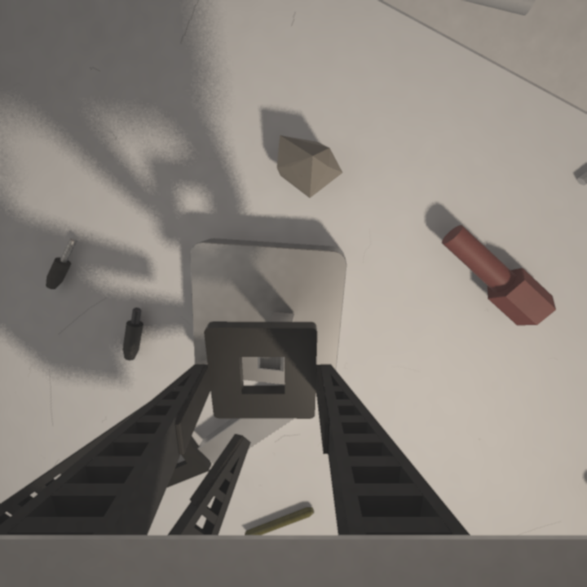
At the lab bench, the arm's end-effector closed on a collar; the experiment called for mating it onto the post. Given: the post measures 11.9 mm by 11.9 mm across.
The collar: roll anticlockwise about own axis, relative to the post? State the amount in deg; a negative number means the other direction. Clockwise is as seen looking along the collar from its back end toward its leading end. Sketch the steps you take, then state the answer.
Across its leading end, its midline runs from (212, 367) to (315, 367)
Matched to the post, that would run from (212, 365) to (315, 370)
So it's rolled about 3° anticlockwise
=> 3
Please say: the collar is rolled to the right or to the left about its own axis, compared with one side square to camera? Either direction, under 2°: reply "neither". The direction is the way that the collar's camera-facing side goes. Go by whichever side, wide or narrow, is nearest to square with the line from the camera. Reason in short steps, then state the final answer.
Across its leading end, its midline runs from (212, 367) to (315, 367)
Square to the camera, that would run from (212, 360) to (314, 375)
So it's rolled about 10° to the left
=> Left
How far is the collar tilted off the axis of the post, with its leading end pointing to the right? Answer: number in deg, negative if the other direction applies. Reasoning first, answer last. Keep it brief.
Leading end at (263, 367)
10 mm back along its center line: (261, 382)
If it were straight, that would be at (258, 380)
The difference has a component of 3.0 px to the right
At about 2.55 px/mm, that's 3.0 / 2.55 = 1.2 mm
Its back end leans asin(1.2 / 10) = 7° that way, so its leading end points to the left
=> -7
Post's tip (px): (270, 360)
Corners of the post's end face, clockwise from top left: (260, 349), (281, 351), (280, 370), (259, 368)
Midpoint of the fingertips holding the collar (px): (263, 376)
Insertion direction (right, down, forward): [0.10, -0.28, 0.95]
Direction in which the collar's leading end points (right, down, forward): [0.01, -0.36, 0.93]
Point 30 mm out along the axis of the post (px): (255, 400)
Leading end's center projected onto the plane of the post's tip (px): (267, 358)
